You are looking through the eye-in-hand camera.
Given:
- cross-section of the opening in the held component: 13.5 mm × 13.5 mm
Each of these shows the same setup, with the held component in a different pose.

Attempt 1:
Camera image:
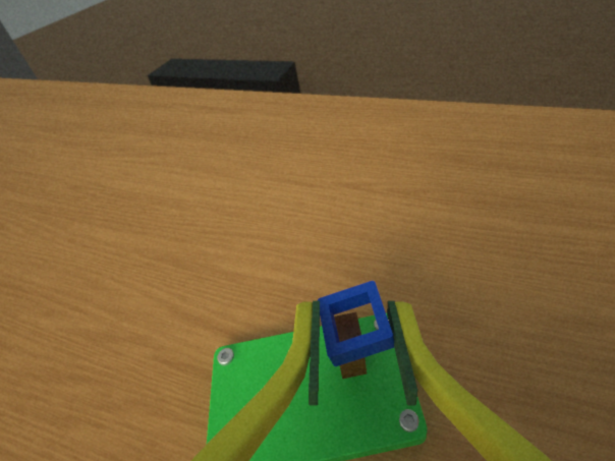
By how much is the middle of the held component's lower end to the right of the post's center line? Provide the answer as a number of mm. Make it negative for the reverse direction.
3.8
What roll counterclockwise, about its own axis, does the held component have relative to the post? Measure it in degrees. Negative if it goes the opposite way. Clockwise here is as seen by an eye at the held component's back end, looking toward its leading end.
2
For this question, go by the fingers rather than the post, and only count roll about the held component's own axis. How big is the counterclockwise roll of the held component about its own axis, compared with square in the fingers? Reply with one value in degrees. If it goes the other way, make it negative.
10
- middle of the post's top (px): [345, 326]
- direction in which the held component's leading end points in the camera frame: [0.28, 0.75, 0.60]
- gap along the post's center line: 4.7 mm

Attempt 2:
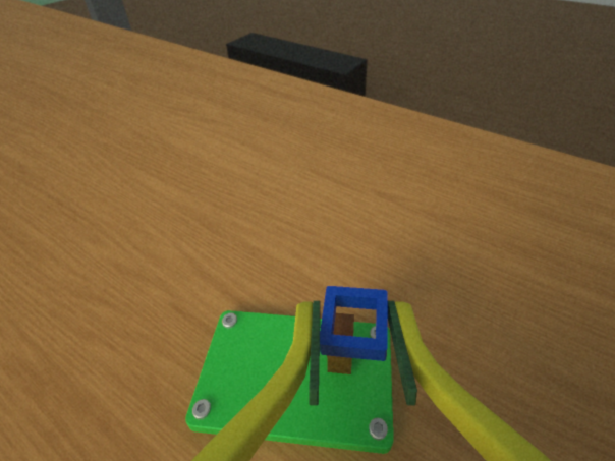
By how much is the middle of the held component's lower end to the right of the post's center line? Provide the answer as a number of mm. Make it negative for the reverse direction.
4.8
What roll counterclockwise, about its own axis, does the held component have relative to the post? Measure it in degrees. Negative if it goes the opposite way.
-2
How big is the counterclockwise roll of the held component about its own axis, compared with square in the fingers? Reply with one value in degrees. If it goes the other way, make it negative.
-7
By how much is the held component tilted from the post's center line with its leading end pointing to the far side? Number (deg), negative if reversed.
0
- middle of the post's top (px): [340, 325]
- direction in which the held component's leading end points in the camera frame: [0.06, 0.79, 0.61]
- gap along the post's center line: 12.3 mm

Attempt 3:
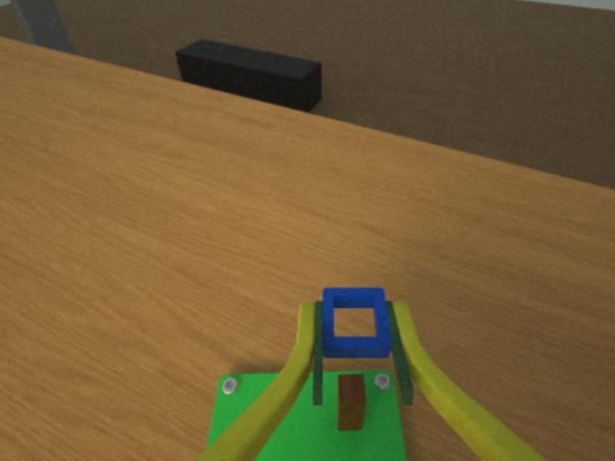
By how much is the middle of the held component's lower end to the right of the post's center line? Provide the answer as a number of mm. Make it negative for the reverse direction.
-1.1
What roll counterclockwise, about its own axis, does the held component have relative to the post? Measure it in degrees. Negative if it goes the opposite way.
-1
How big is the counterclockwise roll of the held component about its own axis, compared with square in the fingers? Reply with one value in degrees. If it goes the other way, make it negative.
0
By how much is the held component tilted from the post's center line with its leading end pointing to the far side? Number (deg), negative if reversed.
0
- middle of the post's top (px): [351, 387]
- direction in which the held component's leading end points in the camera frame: [0.00, 0.79, 0.62]
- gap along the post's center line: 28.6 mm

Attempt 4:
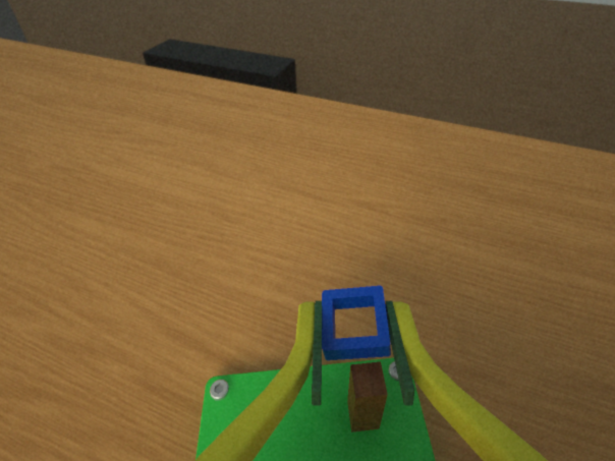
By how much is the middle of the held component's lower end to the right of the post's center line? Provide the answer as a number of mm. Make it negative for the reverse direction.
-5.8
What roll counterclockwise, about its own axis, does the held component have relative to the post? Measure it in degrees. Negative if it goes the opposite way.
-6
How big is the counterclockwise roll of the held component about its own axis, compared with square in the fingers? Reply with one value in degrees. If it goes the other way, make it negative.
0
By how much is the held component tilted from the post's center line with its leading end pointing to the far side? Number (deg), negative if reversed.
2
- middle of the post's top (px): [368, 379]
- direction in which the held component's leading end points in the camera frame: [0.14, 0.77, 0.62]
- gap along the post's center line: 1.7 mm
